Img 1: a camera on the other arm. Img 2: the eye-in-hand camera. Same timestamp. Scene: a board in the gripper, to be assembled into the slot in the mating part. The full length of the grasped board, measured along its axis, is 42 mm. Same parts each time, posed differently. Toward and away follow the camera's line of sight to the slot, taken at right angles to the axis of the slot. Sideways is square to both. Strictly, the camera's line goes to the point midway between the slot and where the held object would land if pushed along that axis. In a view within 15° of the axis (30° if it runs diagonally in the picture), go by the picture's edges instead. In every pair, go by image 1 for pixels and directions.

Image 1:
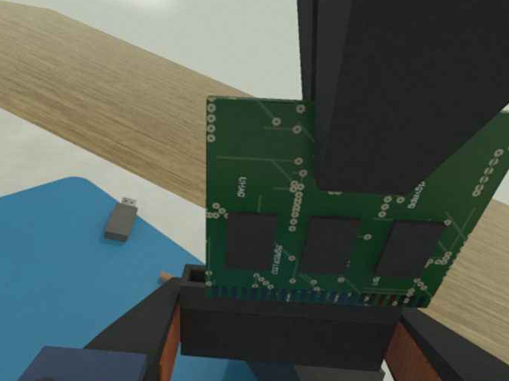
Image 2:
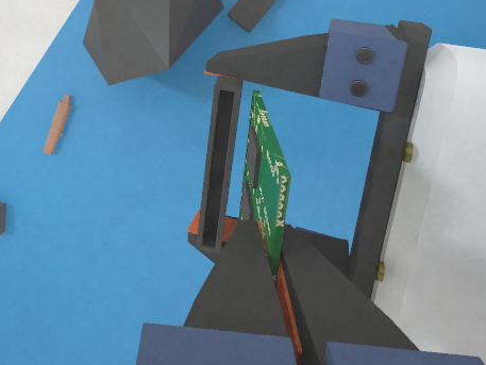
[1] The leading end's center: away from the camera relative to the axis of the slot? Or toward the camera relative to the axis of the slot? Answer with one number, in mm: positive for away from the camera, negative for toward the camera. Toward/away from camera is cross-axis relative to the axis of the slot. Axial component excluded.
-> -6.3
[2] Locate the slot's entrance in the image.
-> (289, 282)
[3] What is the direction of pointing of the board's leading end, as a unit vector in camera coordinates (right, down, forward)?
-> [-0.04, 0.87, 0.49]

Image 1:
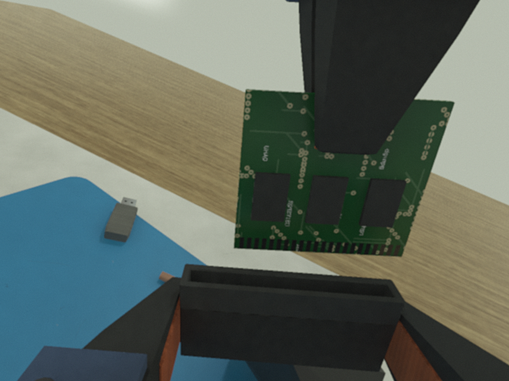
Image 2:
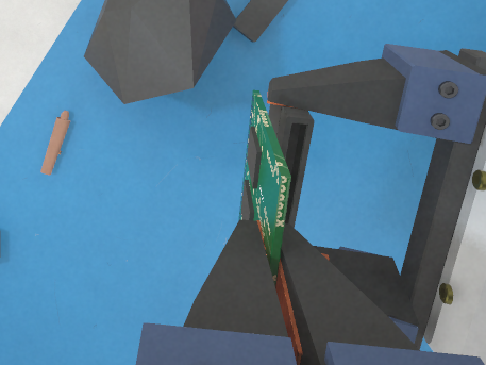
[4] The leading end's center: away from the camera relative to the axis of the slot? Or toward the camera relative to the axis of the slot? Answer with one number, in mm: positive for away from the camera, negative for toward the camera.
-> 14.0
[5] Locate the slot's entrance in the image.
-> (289, 282)
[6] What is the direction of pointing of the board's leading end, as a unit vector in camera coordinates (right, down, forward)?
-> [-0.06, 0.92, 0.38]
